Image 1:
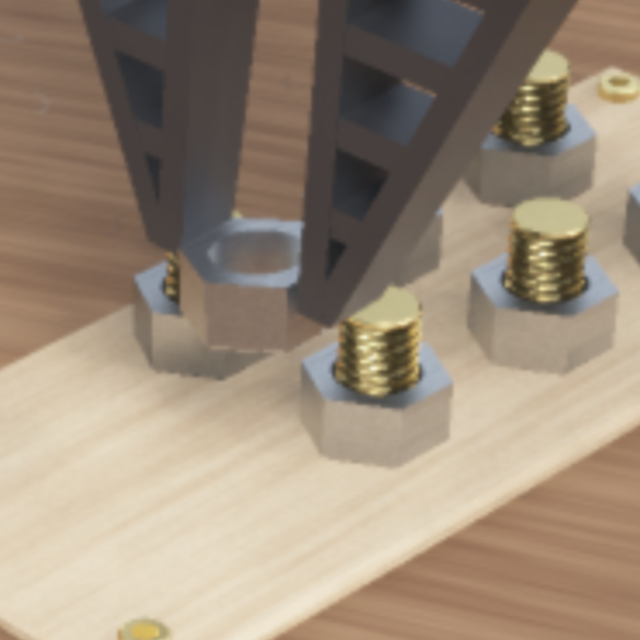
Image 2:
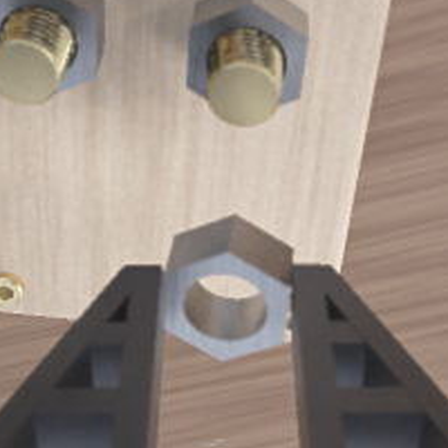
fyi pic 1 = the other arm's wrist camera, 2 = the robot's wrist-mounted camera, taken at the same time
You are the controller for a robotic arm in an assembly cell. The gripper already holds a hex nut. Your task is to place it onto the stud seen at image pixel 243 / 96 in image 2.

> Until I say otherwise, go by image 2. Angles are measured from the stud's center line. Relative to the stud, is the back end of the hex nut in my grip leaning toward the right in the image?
No
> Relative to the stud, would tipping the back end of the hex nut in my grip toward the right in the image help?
Yes
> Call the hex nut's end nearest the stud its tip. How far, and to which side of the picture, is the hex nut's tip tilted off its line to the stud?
4° to the right
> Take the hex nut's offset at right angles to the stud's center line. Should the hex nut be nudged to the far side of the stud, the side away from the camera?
No
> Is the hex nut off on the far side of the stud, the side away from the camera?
Yes
